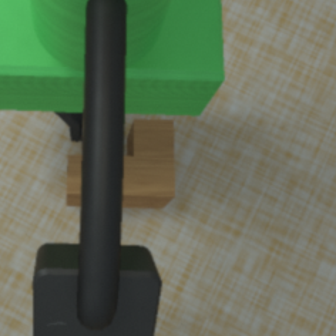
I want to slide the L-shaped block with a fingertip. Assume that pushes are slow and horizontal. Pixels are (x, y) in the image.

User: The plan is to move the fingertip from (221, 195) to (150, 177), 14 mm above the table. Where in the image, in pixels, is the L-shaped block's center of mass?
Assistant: (126, 173)

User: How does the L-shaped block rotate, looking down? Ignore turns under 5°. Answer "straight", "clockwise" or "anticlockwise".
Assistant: straight
